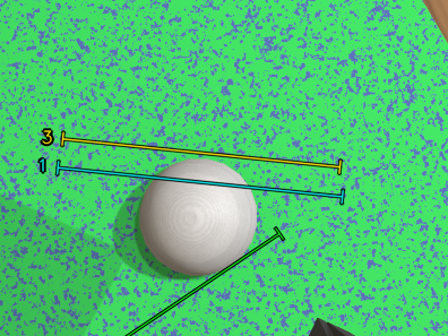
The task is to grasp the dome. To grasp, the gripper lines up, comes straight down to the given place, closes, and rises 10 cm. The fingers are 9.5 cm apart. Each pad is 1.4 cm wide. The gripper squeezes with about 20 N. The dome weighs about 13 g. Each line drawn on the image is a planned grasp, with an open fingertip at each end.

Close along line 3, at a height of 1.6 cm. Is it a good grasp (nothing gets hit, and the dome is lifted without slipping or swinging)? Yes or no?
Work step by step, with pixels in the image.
Open fingertips: (62, 138) and (339, 167)
Way in: clear.
Between the pads: nothing. They close 0.1 cm short of it.
Answer: No
